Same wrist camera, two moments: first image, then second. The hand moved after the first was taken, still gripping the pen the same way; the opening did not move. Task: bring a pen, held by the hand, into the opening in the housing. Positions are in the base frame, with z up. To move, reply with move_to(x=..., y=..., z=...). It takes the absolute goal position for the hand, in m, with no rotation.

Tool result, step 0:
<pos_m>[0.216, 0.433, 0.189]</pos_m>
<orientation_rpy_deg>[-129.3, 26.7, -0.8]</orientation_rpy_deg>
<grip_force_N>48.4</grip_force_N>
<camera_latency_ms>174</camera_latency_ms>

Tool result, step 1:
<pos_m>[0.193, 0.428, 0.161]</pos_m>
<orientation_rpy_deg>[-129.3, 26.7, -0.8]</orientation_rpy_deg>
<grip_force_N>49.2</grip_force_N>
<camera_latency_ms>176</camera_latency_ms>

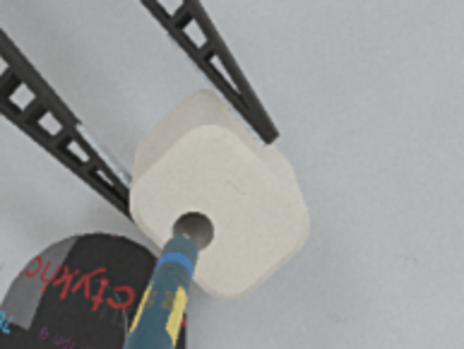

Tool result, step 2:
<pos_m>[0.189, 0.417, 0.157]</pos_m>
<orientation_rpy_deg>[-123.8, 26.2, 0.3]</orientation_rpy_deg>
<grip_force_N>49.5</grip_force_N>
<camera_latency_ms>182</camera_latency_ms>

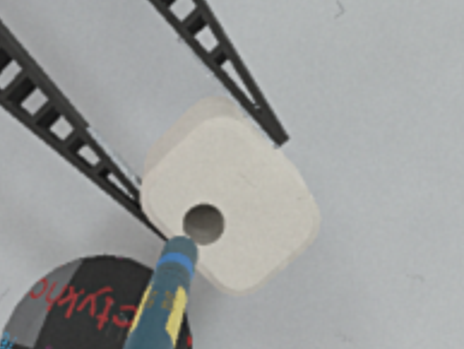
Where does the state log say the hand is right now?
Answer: [0.189, 0.417, 0.157]
